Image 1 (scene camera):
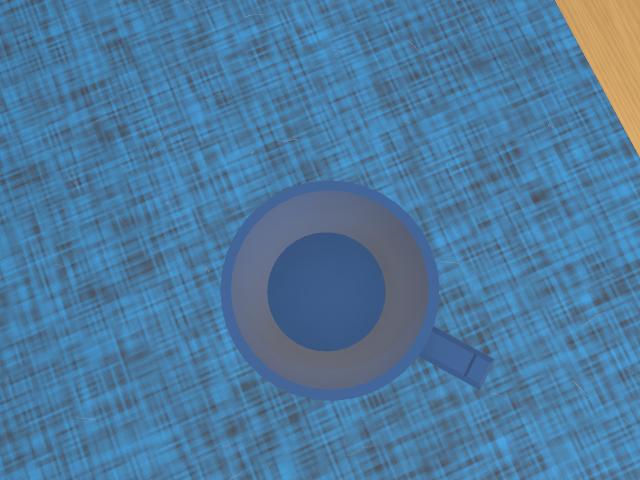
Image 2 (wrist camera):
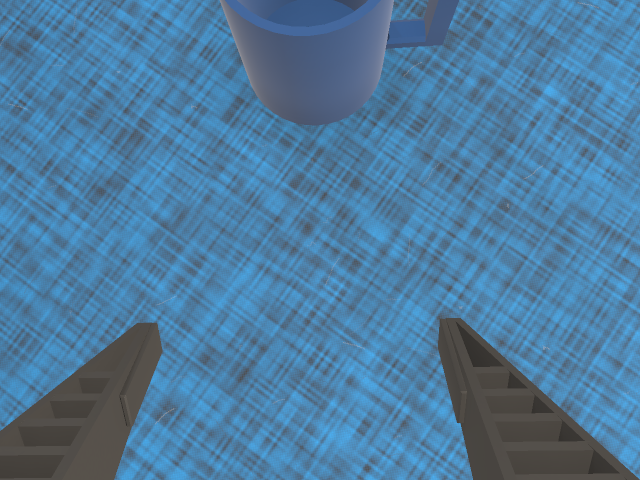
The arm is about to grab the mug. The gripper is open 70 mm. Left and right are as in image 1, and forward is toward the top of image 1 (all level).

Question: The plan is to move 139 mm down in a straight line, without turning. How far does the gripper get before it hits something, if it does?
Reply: All the way
